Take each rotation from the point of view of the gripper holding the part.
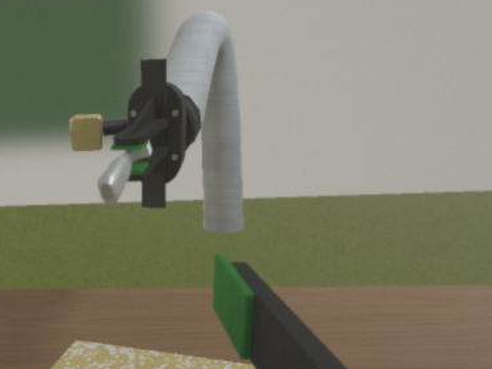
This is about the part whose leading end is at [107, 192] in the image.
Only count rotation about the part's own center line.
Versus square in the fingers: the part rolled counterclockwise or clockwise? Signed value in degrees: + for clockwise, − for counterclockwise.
15.7
